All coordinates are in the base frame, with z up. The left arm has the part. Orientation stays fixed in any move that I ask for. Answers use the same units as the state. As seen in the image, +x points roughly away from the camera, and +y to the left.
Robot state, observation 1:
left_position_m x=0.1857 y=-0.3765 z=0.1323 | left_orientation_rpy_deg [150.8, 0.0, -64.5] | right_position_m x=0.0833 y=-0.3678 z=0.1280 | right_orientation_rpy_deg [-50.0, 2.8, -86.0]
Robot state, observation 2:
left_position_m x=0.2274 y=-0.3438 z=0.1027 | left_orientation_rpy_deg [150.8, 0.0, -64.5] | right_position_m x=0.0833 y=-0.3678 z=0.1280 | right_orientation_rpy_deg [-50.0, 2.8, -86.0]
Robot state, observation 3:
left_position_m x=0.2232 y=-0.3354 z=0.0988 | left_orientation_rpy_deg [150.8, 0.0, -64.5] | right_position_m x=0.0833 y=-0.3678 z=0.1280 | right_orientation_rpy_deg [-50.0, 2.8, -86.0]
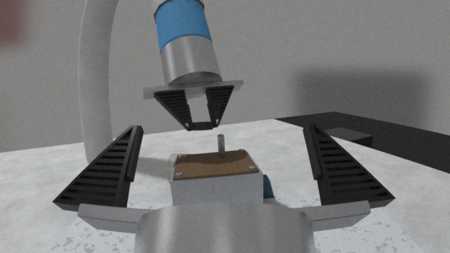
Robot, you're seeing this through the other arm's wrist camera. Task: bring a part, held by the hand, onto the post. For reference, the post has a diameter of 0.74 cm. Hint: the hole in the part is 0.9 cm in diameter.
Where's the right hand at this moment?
x=0.0833 y=-0.3678 z=0.1280
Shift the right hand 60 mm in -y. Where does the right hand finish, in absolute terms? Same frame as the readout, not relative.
x=0.0833 y=-0.4278 z=0.1280
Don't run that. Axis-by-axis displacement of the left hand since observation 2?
x=-0.0042 y=0.0084 z=-0.0039
